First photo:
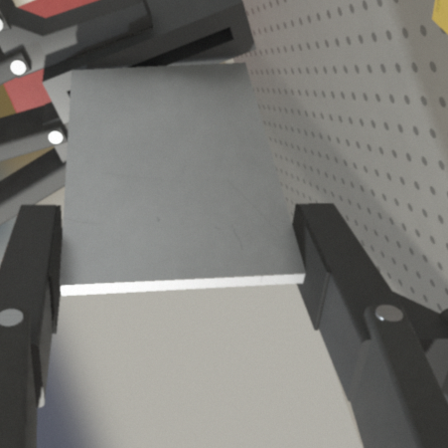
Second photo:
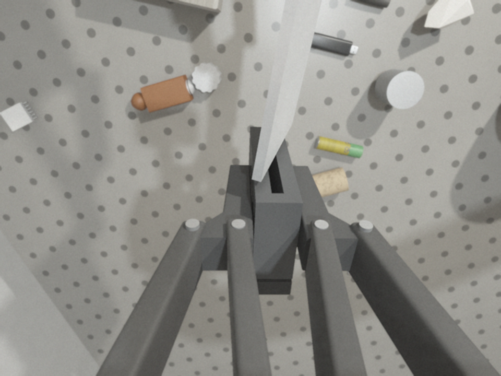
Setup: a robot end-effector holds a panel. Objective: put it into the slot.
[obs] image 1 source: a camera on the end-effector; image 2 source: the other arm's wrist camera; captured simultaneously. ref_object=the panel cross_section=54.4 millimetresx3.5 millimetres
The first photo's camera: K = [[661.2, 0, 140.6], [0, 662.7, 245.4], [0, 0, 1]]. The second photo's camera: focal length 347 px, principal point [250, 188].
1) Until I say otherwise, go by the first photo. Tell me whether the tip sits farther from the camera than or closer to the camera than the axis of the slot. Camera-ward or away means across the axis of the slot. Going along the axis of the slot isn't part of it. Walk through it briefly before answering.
The first photo: tip at [158, 71], slot at [148, 65]
The second photo: tip at [274, 148], slot at [271, 157]
Let g be the gap along the axis, d the offset away from the first photo's camera, and s the offset to the right in the first photo
s ≈ 2.7 mm
In the first photo it looks 2.1 mm out along the axis: 0.4 g + 0.91 d - 0.01 s = 2.1
In the second photo it looks 4.0 mm out along the axis: 0.89 g - 0.02 d + 0.45 s = 4.0
Solving: g = 3.2 mm, d = 1.0 mm
Answer: Farther

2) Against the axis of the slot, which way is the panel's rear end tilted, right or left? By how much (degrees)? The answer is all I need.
Left, 3°

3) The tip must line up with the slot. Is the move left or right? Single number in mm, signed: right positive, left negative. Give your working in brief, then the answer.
Tip at [158, 71], slot at [148, 65]
Gap along the axis ≈ 3.1 mm
Pushed straight in, it lands at [157, 66]
Its miss has a component of 8.6 px right
Scale that way ≈ 3.16 px/mm
Offset = 8.6 / 3.16 = 2.7 mm
Answer: -2.7

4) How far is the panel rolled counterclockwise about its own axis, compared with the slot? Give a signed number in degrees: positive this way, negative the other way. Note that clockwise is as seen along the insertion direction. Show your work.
Across its tip, its midline runs from [72, 75] to [244, 66]
Matched to the slot, that would run from [79, 98] to [242, 41]
So it's rolled about 19° clockwise
Answer: -19

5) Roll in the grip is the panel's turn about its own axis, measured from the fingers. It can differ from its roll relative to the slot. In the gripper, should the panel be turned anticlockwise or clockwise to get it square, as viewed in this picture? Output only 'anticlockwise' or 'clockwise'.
clockwise

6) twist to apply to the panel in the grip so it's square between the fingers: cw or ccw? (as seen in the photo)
cw

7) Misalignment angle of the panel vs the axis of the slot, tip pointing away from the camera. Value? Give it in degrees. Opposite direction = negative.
-7

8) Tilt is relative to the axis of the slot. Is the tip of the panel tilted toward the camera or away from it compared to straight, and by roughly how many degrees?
Toward the camera, 7°

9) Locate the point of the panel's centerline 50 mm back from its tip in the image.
[170, 173]

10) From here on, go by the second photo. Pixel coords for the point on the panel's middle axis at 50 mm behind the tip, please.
[303, 19]

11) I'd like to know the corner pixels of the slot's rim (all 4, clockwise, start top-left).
[262, 131], [271, 131], [284, 193], [271, 193]

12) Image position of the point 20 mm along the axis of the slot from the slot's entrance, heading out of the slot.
[274, 111]

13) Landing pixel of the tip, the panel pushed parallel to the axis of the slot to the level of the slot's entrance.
[274, 154]

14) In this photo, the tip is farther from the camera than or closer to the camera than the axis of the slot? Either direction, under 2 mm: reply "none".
Farther
